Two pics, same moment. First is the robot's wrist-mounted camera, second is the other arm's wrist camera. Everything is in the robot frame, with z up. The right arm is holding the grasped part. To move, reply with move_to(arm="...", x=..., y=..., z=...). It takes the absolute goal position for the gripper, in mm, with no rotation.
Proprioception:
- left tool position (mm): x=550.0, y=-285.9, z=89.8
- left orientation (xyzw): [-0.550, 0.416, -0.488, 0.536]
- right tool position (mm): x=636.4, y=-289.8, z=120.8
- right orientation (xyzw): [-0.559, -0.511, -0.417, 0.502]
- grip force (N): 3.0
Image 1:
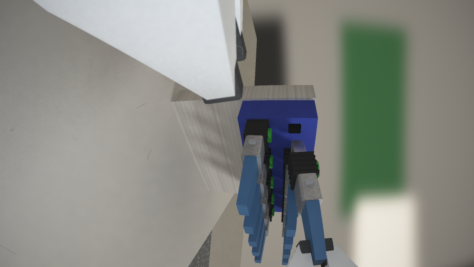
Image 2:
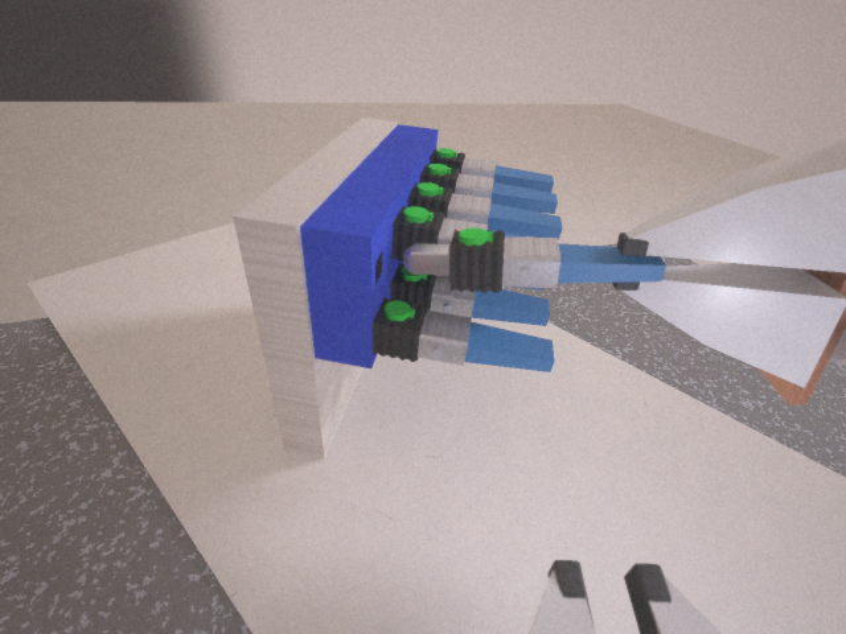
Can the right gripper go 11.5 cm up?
move_to(arm="right", x=636.4, y=-289.8, z=235.8)
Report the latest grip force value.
3.0 N
